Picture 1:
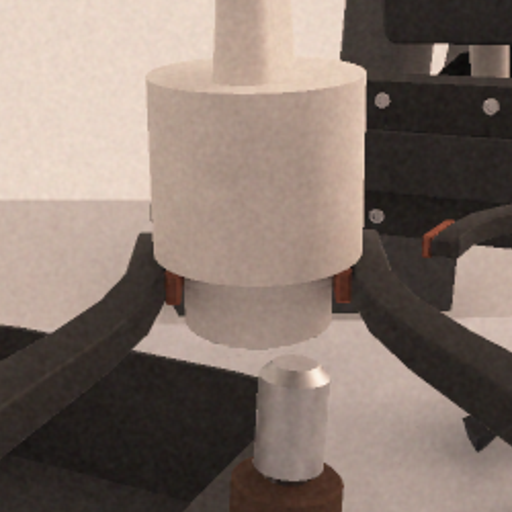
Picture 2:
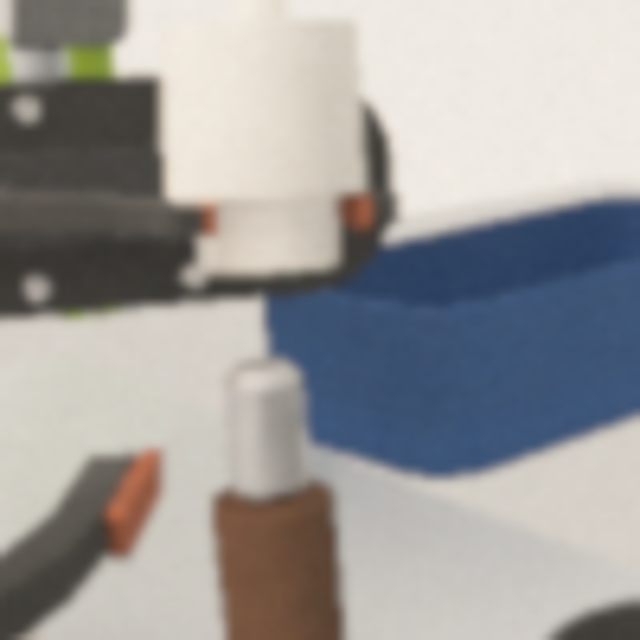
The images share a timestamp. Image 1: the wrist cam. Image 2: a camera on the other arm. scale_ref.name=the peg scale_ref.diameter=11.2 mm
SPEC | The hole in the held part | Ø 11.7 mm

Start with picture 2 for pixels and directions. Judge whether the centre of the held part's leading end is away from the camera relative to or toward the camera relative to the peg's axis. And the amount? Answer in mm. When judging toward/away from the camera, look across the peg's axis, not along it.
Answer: away, 14 mm
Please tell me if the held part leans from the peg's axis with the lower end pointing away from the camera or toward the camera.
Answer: toward
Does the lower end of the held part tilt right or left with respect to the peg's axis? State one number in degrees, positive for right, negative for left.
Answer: -2
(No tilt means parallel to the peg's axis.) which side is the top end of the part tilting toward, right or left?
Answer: right
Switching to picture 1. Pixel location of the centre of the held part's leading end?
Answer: [258, 318]
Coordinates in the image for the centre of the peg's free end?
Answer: [295, 362]
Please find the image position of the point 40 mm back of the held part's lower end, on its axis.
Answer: [254, 32]
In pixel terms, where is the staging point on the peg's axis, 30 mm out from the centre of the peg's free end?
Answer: [309, 172]
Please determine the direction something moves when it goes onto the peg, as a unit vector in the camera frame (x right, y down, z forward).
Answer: [-0.05, 0.97, 0.23]
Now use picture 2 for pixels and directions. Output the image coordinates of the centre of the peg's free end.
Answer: [259, 364]
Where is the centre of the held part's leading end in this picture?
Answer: [268, 266]
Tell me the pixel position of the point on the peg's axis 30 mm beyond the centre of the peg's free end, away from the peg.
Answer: [241, 149]
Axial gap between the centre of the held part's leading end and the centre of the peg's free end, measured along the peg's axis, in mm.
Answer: 11 mm
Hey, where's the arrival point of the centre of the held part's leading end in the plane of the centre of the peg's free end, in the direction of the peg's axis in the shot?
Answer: [274, 338]
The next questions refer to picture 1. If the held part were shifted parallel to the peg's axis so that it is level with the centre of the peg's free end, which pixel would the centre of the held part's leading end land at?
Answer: [253, 391]
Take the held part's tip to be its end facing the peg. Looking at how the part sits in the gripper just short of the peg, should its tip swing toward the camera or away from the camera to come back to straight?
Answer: Its tip should swing 5° toward the camera.
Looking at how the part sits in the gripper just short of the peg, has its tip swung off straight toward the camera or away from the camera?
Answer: Its tip has swung 5° away from the camera.
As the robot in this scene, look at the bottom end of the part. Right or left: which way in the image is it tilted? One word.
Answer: right
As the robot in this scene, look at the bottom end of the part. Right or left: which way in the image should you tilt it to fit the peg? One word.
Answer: left
